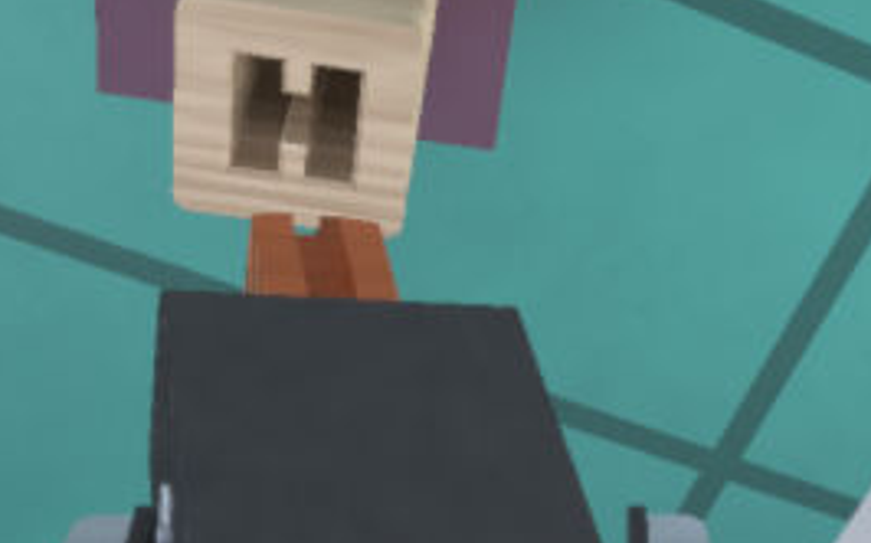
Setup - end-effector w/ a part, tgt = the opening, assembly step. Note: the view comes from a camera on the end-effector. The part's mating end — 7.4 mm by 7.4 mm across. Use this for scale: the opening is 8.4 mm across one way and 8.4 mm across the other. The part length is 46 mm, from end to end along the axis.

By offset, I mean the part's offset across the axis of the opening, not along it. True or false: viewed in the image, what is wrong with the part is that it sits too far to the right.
True
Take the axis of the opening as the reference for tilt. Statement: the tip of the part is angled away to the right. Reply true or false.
false
